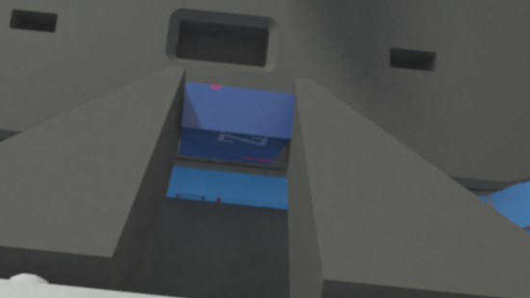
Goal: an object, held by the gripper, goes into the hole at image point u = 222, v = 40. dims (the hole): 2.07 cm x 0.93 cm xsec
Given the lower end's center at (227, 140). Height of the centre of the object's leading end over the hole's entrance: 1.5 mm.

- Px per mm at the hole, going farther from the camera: 4.2
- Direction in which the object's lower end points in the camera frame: [-0.05, 0.26, 0.96]
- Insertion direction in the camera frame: [-0.02, 0.26, 0.96]
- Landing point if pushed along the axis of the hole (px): (227, 142)

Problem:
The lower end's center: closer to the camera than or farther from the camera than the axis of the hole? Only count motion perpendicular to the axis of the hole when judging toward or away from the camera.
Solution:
Closer

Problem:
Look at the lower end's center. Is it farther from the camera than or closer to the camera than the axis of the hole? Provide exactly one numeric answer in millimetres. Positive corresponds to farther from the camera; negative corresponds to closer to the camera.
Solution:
-22.9

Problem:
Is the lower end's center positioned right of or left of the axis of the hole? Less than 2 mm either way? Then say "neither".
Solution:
Right

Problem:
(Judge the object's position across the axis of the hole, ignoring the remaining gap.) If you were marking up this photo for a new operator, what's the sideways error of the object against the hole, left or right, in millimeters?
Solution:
Right, 3.9 mm

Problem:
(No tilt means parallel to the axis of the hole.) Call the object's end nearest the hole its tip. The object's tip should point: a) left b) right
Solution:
b
